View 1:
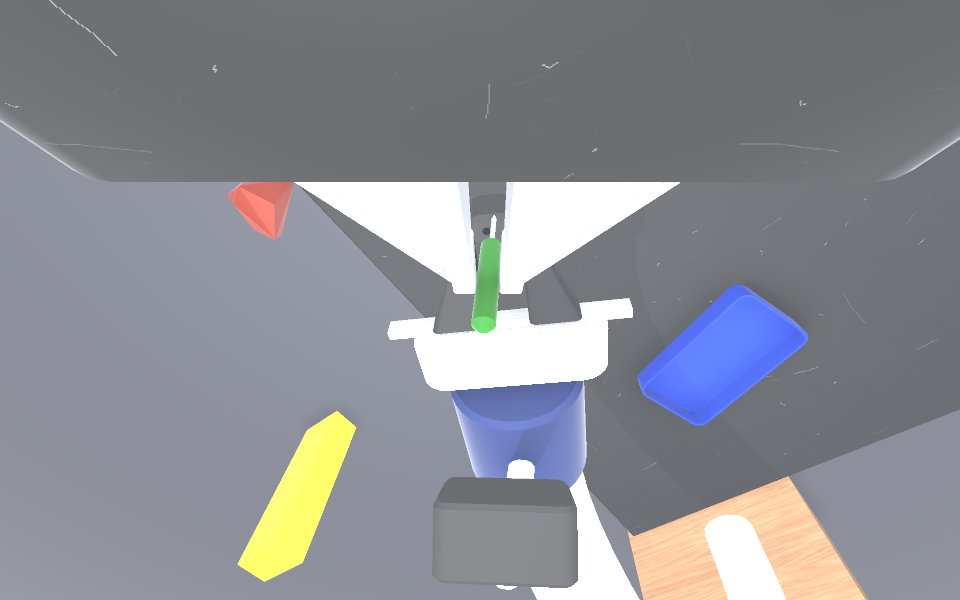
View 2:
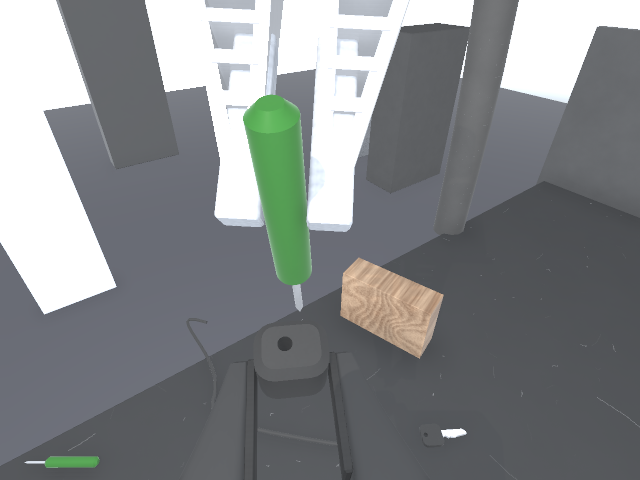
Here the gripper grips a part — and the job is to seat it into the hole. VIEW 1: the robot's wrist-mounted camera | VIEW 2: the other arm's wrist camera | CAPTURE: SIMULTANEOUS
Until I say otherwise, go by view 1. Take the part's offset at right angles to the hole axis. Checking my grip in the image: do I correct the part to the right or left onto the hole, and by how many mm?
Left, 3.1 mm
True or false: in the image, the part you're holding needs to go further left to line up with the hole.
True
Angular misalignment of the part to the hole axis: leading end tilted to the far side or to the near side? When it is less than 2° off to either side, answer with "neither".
neither
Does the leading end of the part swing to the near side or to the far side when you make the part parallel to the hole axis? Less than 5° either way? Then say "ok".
ok
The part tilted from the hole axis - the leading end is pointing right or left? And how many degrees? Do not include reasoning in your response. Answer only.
Right, 3°
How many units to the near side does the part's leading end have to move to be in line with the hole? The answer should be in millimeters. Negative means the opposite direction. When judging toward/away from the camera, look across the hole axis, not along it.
-8.6
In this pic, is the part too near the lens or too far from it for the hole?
Too near
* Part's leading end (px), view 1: [494, 215]
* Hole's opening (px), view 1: [486, 231]
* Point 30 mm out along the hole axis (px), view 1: [486, 280]
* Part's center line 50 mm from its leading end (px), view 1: [485, 304]
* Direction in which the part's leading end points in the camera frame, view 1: [0.08, -0.71, 0.70]
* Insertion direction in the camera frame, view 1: [0.02, -0.70, 0.71]
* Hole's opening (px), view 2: [284, 343]
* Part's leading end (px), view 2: [300, 310]
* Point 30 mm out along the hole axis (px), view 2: [278, 278]
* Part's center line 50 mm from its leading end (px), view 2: [278, 164]
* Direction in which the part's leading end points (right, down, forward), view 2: [0.03, 0.63, 0.78]
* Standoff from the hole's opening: 0.9 mm
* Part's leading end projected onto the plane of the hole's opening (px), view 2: [300, 312]
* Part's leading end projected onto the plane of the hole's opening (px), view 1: [494, 213]
